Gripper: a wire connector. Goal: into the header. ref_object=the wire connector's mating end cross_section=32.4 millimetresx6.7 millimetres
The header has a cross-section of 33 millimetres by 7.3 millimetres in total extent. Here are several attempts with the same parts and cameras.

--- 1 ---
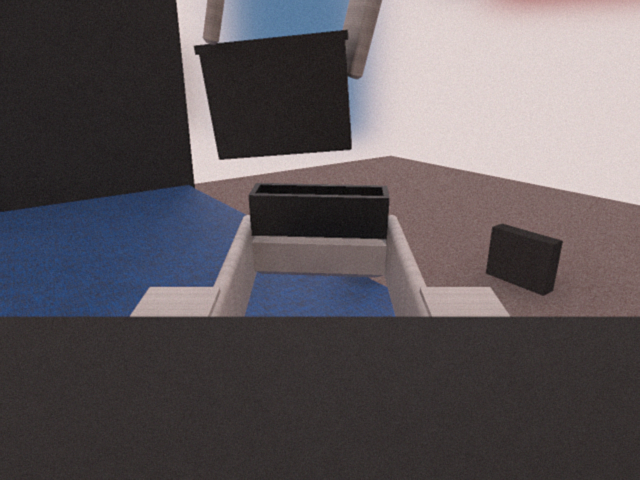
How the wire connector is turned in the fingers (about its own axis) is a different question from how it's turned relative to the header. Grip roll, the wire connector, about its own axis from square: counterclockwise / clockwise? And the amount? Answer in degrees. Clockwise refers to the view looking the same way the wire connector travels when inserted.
clockwise, 16 degrees
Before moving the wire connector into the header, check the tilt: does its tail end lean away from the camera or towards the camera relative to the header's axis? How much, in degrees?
away, 1 degree
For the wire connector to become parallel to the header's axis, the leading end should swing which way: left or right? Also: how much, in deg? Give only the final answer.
left, 5 degrees
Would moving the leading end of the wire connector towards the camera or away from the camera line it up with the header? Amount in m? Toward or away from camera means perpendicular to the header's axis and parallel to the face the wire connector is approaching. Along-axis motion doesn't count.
away, 0.0025 m
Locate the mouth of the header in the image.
(319, 190)
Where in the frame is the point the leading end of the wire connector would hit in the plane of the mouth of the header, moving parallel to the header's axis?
(287, 193)

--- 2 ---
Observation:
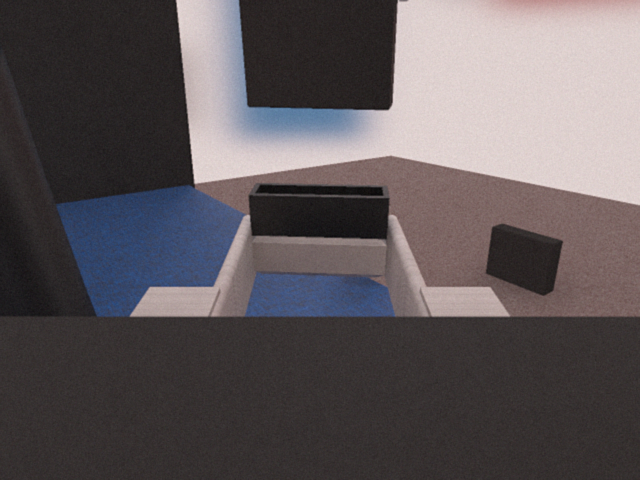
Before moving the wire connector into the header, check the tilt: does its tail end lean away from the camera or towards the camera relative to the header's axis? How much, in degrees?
0 degrees
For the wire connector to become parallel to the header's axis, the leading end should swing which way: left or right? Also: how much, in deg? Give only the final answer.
left, 1 degree
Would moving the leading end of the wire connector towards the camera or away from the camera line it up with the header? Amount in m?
away, 0.0069 m
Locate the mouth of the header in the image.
(319, 190)
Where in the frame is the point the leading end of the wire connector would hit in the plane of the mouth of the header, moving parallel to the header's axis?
(319, 199)

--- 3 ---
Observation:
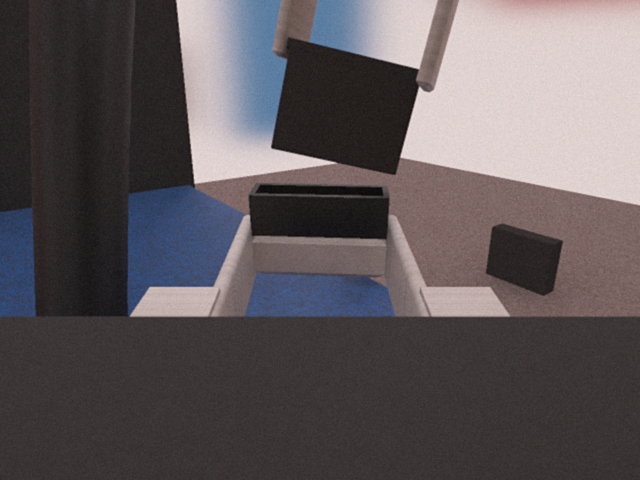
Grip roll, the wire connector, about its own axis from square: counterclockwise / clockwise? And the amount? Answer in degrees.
counterclockwise, 20 degrees
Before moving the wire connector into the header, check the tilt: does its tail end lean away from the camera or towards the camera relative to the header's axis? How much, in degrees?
away, 9 degrees
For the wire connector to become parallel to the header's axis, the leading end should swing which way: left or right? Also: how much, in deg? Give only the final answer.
right, 12 degrees
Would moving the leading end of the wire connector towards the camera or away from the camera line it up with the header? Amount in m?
towards, 0.0020 m
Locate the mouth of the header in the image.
(319, 190)
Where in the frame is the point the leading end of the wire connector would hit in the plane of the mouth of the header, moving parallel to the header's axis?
(332, 187)
